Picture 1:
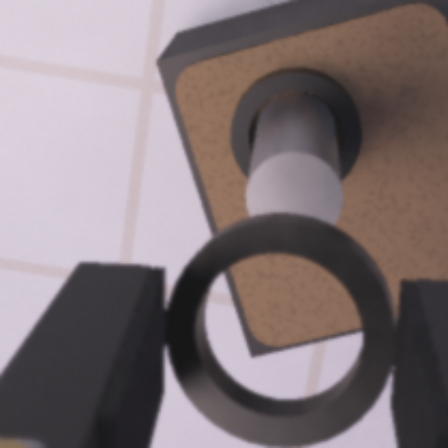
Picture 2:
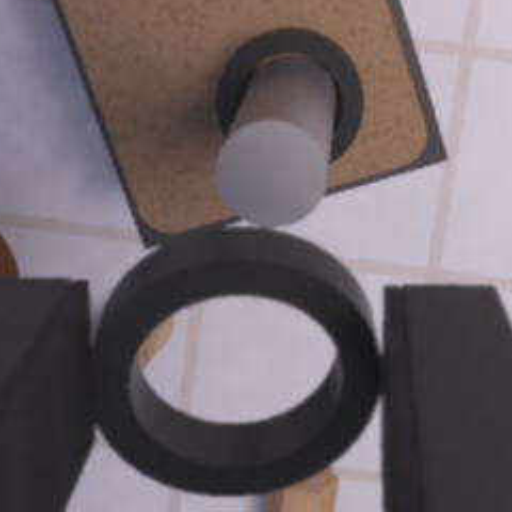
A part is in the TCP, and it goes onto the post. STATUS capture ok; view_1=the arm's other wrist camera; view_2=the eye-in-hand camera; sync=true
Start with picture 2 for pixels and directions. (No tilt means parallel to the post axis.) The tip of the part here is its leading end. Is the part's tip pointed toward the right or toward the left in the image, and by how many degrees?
Toward the left, 9°
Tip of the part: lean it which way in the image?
Right
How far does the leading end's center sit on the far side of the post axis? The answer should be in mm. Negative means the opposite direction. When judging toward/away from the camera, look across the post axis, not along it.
0.5
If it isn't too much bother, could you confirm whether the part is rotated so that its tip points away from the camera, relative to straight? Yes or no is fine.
No
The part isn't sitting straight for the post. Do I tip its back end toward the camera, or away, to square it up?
Toward
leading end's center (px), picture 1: [284, 321]
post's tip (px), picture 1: [294, 198]
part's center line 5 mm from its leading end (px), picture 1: [278, 334]
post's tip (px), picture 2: [271, 174]
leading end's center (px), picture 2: [237, 343]
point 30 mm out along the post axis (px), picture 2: [247, 266]
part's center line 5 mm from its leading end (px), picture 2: [237, 379]
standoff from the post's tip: 45.7 mm
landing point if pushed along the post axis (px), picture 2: [277, 179]
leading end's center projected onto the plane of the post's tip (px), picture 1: [289, 194]
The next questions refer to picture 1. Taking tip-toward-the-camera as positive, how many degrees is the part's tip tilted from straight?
-10 degrees
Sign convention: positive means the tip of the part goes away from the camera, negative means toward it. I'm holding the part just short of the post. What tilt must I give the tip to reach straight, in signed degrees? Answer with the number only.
-10
